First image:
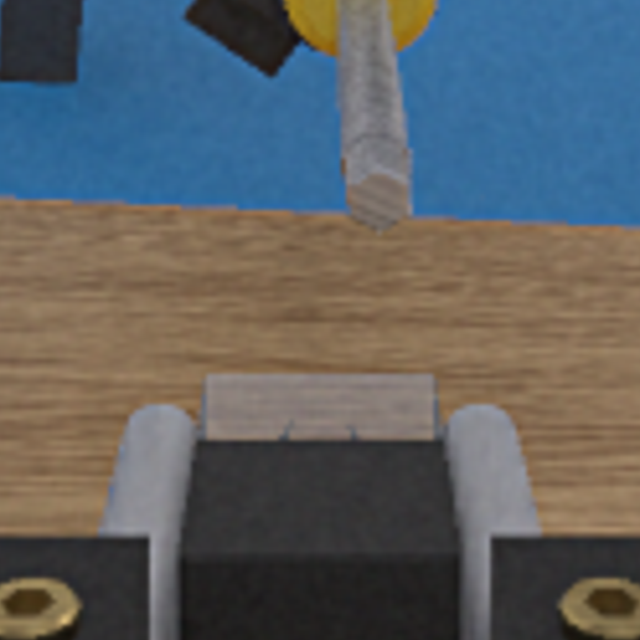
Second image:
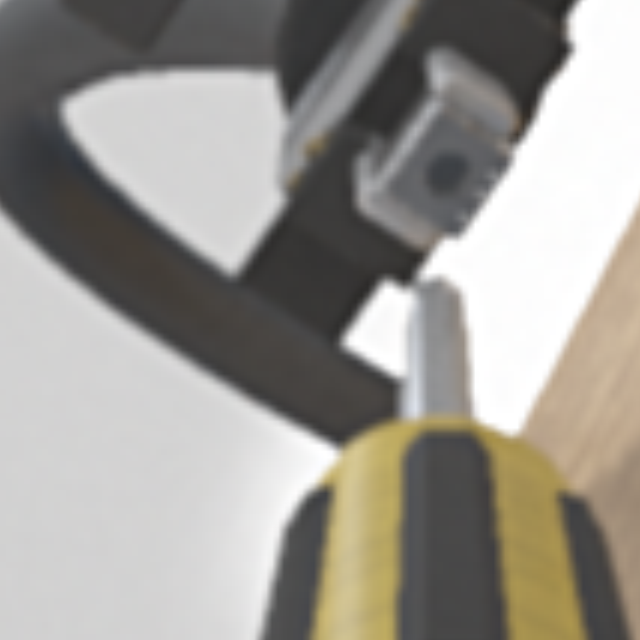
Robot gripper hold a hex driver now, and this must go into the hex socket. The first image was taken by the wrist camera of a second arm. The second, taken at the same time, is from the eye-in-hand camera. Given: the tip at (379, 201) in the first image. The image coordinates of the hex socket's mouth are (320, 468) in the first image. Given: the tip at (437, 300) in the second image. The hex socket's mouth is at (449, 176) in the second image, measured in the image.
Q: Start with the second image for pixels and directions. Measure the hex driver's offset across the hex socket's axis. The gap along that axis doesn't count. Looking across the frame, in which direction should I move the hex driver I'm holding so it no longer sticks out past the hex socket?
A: To the right.

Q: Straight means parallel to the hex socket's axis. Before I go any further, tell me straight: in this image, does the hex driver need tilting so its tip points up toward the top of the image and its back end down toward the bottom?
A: Yes

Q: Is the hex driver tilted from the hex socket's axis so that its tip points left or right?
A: Right

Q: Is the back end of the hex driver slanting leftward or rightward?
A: It slants leftward.

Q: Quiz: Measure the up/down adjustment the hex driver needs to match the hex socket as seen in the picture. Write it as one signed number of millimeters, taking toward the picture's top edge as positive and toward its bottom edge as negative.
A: +4 mm

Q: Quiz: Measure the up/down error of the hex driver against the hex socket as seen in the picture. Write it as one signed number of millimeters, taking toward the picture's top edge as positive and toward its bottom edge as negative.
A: -4 mm
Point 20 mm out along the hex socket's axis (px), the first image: (320, 350)
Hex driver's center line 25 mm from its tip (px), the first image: (372, 119)
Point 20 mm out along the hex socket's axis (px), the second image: (457, 205)
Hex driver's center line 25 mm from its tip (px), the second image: (438, 354)
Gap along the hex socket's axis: 54 mm
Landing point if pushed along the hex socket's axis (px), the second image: (419, 204)
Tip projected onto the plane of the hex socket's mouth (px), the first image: (405, 451)

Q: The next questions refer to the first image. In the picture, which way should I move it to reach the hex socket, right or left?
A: left

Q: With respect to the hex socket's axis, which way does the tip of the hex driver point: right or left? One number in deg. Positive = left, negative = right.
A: 0

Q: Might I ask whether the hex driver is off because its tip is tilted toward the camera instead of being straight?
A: No

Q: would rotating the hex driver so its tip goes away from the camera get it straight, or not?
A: no
